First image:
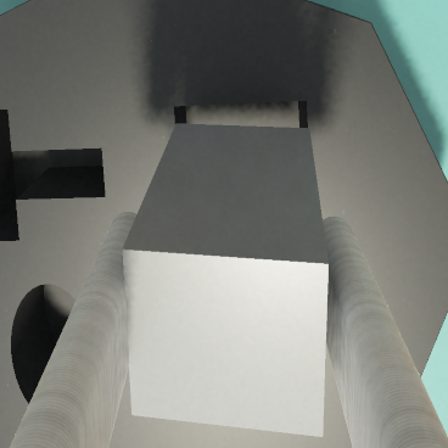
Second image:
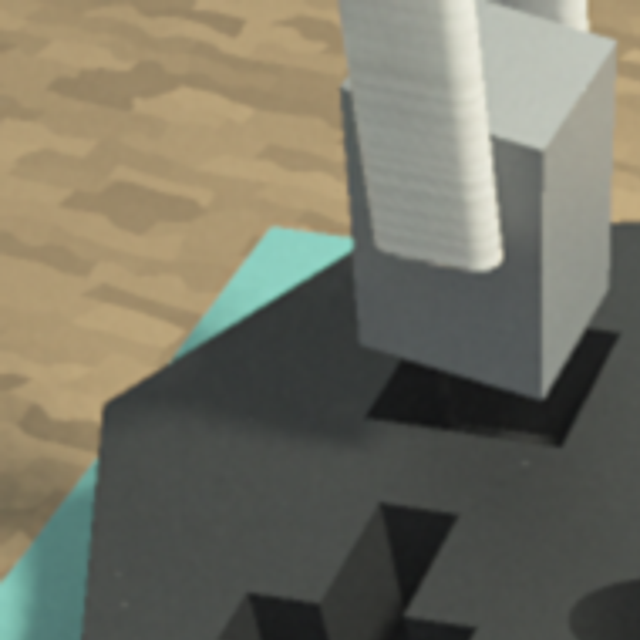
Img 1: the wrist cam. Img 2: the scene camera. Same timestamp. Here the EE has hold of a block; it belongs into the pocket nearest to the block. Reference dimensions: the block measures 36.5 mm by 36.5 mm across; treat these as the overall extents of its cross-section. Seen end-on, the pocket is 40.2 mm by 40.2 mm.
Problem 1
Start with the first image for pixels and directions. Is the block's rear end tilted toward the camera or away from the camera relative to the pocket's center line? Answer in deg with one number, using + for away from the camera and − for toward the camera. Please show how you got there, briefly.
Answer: Tip at [242, 186]
50 mm back along its center line: [227, 315]
If it were straight, that would be at [240, 282]
The difference has a component of 35.8 px away from the camera
At about 4.94 px/mm, that's 35.8 / 4.94 = 7.2 mm
Its rear end leans asin(7.2 / 50) = 8° that way, so its tip points toward the camera
Answer: 8
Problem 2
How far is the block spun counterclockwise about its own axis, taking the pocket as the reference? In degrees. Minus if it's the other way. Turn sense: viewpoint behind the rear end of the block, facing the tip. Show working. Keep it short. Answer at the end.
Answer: Across its tip, its midline runs from [177, 183] to [308, 189]
Matched to the pocket, that would run from [178, 186] to [308, 186]
So it's rolled about 3° clockwise
Answer: -3
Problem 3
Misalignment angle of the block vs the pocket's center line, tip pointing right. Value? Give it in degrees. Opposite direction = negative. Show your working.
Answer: Tip at [242, 186]
50 mm back along its center line: [227, 315]
If it were straight, that would be at [240, 282]
The difference has a component of 13.6 px left
At about 5.17 px/mm, that's 13.6 / 5.17 = 2.6 mm
Its rear end leans asin(2.6 / 50) = 3° that way, so its tip points right
Answer: 3
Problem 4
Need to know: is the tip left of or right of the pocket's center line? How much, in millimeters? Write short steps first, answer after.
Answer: Tip at [242, 186], pocket at [243, 168]
Gap along the axis ≈ 14.3 mm
Pushed straight in, it lands at [242, 169]
Its miss has a component of 1.1 px left
Scale that way ≈ 3.29 px/mm
Offset = 1.1 / 3.29 = 0.3 mm
Answer: left, 0.3 mm
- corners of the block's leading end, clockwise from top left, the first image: [176, 123], [309, 128], [306, 248], [179, 239]
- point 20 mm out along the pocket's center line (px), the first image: [243, 193]
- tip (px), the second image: [487, 315]
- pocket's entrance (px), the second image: [496, 374]
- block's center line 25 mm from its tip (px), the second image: [485, 212]
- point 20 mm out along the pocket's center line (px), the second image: [483, 290]
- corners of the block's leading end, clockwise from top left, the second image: [435, 236], [608, 288], [541, 400], [359, 344]
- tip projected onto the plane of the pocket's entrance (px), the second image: [496, 375]
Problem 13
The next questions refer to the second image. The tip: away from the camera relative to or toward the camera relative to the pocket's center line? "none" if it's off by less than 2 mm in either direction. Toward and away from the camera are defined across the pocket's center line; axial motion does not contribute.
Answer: none
